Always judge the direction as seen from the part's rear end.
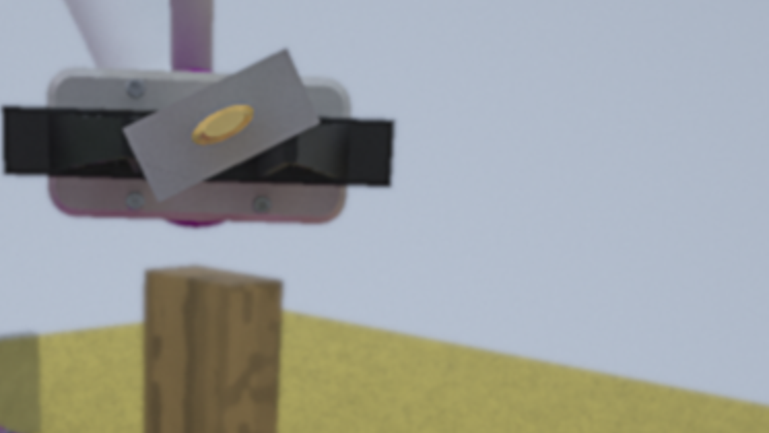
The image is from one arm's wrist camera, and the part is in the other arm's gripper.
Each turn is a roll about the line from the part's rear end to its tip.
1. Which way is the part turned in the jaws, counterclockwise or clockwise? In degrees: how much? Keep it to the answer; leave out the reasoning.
Clockwise, 27°
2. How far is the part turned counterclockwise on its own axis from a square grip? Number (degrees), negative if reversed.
-27
